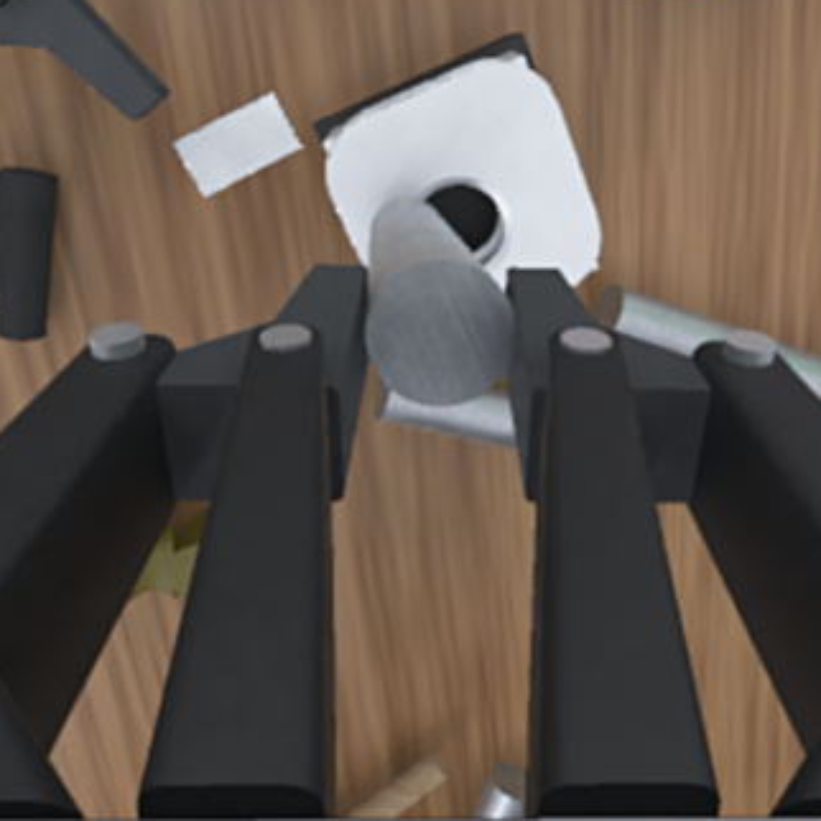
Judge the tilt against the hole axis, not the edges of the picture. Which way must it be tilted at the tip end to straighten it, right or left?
right
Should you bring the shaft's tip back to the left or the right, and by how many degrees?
The right, 3.4°
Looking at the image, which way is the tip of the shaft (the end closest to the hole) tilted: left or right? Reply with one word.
left
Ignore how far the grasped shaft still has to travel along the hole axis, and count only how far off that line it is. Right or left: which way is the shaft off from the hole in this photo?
It's off to the left.
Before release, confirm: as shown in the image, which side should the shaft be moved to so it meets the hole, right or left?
Right
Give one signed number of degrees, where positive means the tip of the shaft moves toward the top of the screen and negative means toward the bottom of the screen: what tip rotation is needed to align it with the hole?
8.0
